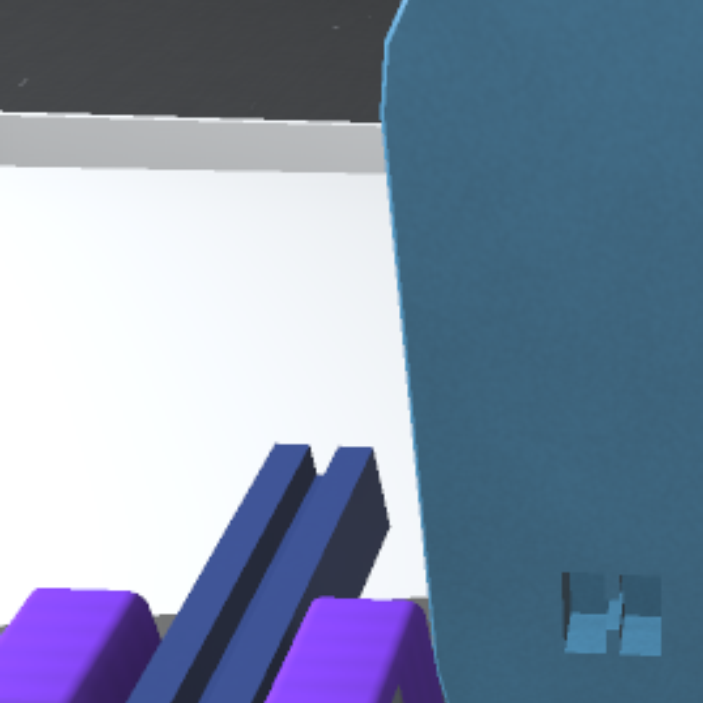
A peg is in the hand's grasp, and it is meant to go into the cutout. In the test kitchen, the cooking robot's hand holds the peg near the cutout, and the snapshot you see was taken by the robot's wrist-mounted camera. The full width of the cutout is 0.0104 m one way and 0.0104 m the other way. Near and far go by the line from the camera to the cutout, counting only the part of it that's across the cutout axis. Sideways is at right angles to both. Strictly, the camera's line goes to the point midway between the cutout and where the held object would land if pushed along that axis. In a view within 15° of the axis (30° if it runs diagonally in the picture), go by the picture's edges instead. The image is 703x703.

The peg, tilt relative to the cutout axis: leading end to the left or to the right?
right

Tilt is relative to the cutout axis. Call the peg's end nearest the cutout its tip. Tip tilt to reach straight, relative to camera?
5.7° away from the camera.

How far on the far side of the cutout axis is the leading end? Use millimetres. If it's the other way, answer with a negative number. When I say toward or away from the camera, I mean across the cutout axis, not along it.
-8

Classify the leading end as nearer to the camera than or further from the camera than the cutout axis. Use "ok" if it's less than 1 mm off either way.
nearer

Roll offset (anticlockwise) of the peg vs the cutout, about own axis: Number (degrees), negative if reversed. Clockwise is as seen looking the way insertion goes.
3.5

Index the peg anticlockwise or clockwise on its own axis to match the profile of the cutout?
clockwise

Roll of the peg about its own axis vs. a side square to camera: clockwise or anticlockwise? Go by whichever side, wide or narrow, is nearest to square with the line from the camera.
anticlockwise

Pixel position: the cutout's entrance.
(612, 614)

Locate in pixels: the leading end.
(334, 486)

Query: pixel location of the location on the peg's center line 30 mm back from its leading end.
(234, 686)

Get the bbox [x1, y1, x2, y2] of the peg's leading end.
[277, 443, 388, 526]

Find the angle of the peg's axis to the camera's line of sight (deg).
38.3°

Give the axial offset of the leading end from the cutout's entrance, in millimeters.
3 mm
